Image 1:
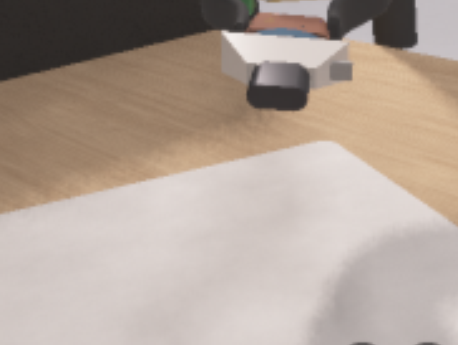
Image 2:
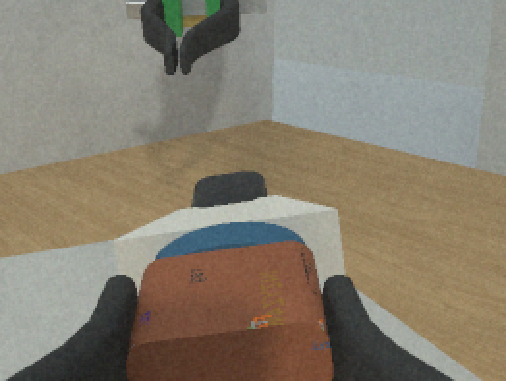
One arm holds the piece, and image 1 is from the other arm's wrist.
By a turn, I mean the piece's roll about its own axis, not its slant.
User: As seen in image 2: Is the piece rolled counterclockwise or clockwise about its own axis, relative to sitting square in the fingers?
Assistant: Counterclockwise

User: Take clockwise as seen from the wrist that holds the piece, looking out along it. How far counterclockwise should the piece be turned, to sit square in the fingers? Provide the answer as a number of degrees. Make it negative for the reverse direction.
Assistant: -8.6

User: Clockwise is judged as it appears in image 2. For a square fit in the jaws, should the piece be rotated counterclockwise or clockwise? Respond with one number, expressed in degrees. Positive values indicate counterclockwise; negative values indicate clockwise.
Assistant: -8.6

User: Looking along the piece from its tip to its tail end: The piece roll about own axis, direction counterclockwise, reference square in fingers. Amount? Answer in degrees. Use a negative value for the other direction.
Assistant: -8.6
